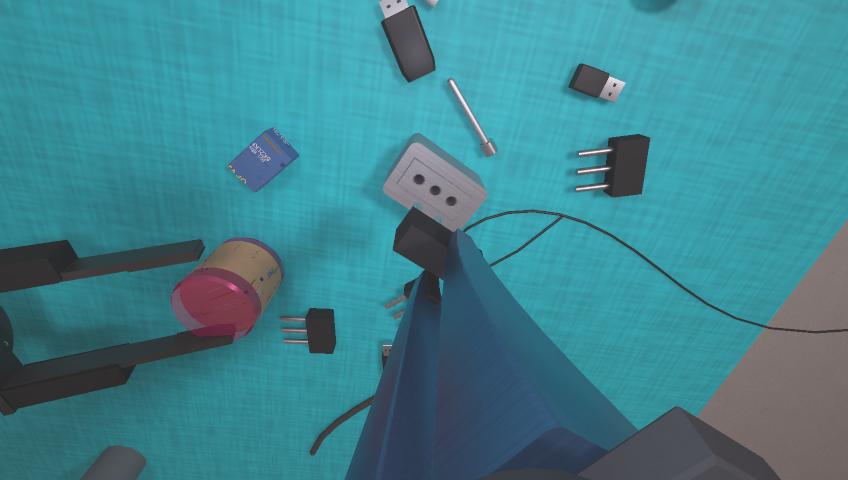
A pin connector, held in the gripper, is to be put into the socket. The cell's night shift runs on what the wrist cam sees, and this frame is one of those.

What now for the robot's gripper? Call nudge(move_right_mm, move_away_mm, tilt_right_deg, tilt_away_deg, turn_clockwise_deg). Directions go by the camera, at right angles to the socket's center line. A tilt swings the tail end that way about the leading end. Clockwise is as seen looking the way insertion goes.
nudge(0.0, 0.0, 0, 0, 0)
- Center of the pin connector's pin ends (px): (437, 219)
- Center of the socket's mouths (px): (435, 191)
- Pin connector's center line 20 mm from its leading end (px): (439, 237)
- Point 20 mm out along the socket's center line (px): (436, 202)
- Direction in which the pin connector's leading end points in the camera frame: [0.00, -0.45, 0.89]
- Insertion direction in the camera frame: [0.00, -0.45, 0.89]
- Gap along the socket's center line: 43.4 mm
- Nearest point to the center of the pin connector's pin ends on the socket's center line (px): (437, 219)
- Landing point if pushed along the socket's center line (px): (435, 191)
